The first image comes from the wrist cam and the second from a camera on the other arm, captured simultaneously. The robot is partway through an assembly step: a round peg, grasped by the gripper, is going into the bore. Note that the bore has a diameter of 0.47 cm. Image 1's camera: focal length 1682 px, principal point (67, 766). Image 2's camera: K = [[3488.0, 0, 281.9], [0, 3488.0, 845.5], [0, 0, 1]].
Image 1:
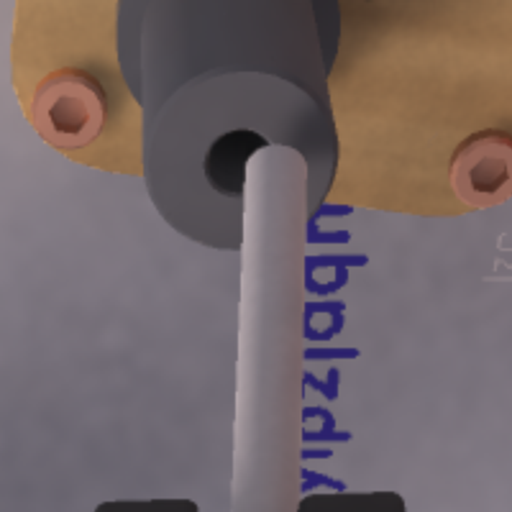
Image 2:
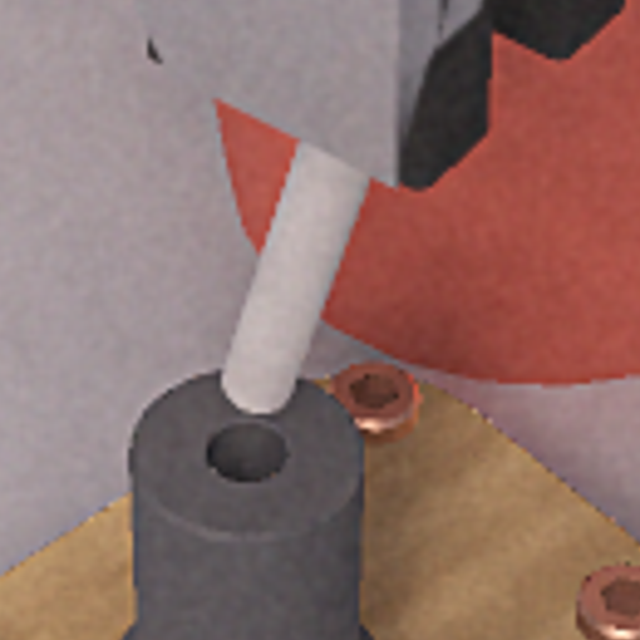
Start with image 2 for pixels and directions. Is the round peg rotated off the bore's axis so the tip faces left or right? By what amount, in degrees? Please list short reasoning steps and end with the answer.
Tip at (255, 387)
20 mm back along its center line: (322, 197)
If it were straight, that would be at (255, 126)
The difference has a component of 66.0 px right
At about 18.88 px/mm, that's 66.0 / 18.88 = 3.5 mm
Its tail end leans asin(3.5 / 20) = 10° that way, so its tip points left
Final answer: left, 10°

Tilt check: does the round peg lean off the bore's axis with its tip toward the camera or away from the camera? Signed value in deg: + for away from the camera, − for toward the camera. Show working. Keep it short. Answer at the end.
Tip at (255, 387)
20 mm back along its center line: (322, 197)
If it were straight, that would be at (255, 126)
The difference has a component of 59.5 px toward the camera
At about 13.08 px/mm, that's 59.5 / 13.08 = 4.5 mm
Its tail end leans asin(4.5 / 20) = 13° that way, so its tip points away from the camera
Final answer: 13

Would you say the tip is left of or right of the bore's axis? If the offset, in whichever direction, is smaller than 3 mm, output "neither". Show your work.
Tip at (255, 387), bore at (246, 449)
Gap along the axis ≈ 2.5 mm
Pushed straight in, it lands at (255, 417)
Its miss has a component of 8.7 px right
Scale that way ≈ 17.17 px/mm
Offset = 8.7 / 17.17 = 0.5 mm
Final answer: neither

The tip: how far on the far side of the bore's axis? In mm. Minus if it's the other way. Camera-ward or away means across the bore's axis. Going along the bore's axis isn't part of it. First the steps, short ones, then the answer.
Image 2: tip at (255, 387), bore at (246, 449)
Image 1: tip at (276, 162), bore at (240, 163)
Let g be the gap along the axis, d the offset away from image 2's camera, and s the offset to the right in image 2
s ≈ 0.5 mm
In image 2 it looks 3.6 mm out along the axis: 0.68 g + 0.74 d = 3.6
In image 1 it looks 0.3 mm out along the axis: 0.44 g - 0.47 d + 0.77 s = 0.3
Solving: g = 2.5 mm, d = 2.5 mm
Final answer: 2.5
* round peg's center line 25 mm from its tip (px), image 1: (267, 450)
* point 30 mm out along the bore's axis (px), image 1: (265, 402)
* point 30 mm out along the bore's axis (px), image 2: (245, 49)
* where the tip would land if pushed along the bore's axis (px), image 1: (274, 146)
